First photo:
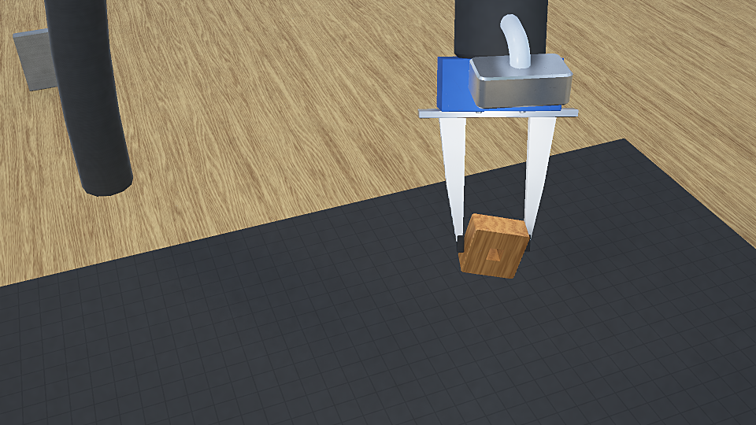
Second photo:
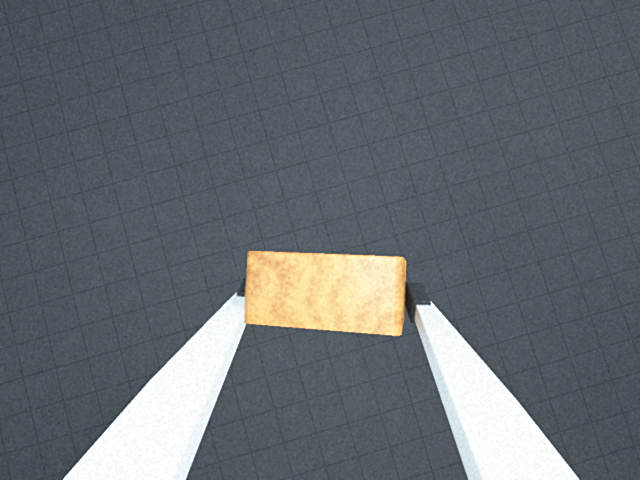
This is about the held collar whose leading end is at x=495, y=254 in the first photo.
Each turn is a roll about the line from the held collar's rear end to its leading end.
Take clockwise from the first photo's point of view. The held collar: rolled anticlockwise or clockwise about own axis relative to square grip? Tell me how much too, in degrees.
clockwise, 11°
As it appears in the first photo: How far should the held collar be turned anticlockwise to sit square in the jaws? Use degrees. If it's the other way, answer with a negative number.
11
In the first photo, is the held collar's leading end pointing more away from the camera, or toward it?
toward
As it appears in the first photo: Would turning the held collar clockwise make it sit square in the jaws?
no
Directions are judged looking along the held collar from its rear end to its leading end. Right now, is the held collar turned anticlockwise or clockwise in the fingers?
anticlockwise
